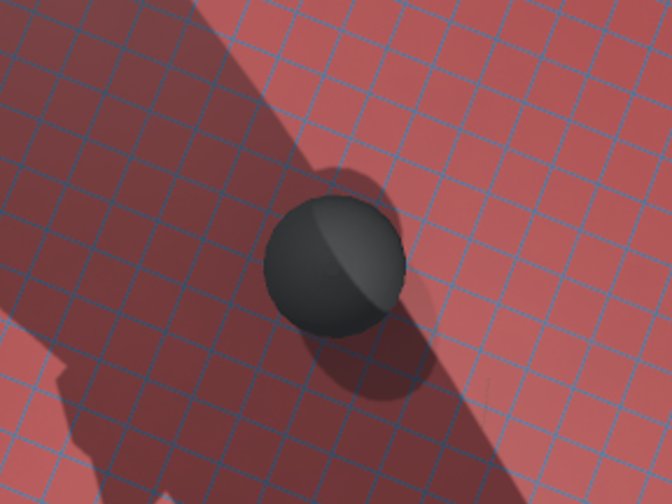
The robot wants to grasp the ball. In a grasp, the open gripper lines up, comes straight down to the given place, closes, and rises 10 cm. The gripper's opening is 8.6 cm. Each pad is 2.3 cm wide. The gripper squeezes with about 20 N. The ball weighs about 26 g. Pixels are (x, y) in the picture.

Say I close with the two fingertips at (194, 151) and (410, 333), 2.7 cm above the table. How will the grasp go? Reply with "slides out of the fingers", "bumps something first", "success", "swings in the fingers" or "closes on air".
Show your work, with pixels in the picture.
Way in: clear.
The fingers overlap it by 1.7 cm from their tips.
Width at the pads: 4.1 cm
Once gripped, the pads press on it about 10° from head-on.
Weight: about 26 g
Center of mass: (334, 266), 0.1 cm horizontally from the middle of where it's gripped
The pads can hold that.
Answer: success
